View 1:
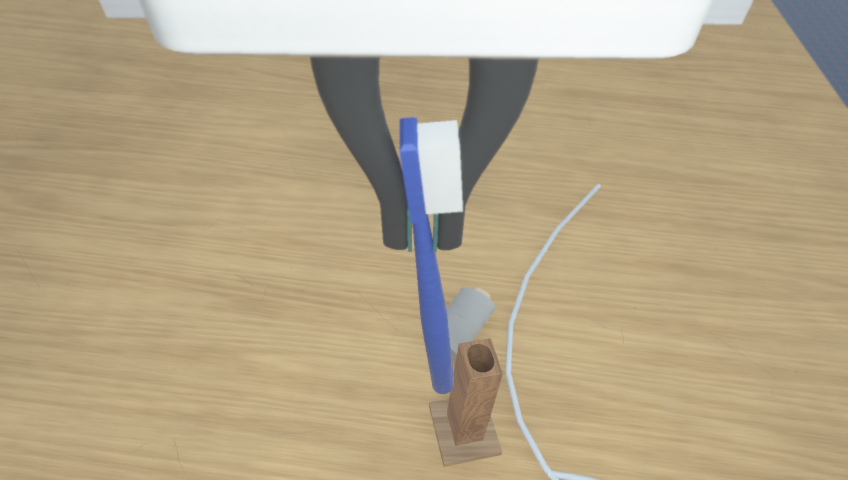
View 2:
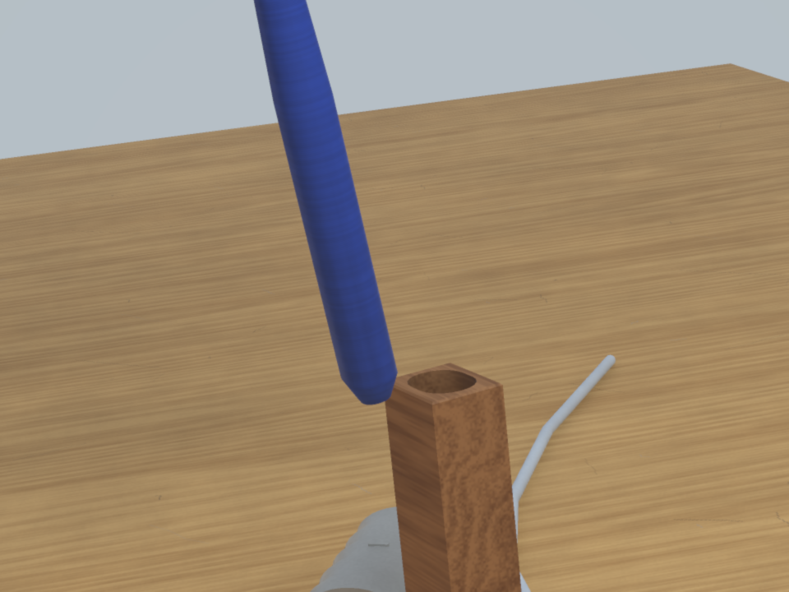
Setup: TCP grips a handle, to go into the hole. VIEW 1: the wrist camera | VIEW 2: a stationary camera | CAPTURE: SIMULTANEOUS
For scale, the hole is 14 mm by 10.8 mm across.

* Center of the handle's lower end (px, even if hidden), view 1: [443, 384]
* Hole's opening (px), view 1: [480, 357]
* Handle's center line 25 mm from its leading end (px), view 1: [439, 355]
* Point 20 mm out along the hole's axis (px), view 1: [486, 331]
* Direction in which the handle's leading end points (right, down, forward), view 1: [0.09, 0.62, 0.78]
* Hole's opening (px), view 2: [441, 381]
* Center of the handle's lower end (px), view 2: [374, 395]
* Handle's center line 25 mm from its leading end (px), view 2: [341, 259]
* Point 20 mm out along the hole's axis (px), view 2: [431, 273]
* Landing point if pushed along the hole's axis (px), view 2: [377, 424]
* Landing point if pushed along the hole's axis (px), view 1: [442, 390]

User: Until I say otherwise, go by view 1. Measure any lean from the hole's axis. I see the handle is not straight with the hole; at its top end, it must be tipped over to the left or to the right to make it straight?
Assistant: It must be tipped to the right.

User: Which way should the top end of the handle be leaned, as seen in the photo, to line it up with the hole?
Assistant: Right

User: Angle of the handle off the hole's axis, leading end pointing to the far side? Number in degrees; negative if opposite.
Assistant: 5.7

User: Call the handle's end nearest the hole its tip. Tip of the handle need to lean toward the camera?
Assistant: Yes

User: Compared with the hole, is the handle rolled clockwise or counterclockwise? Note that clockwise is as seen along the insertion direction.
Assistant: Clockwise

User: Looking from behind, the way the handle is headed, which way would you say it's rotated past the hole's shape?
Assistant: Clockwise.

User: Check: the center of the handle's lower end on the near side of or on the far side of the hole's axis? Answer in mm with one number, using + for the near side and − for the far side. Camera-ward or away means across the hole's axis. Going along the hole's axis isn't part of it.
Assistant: 18.9
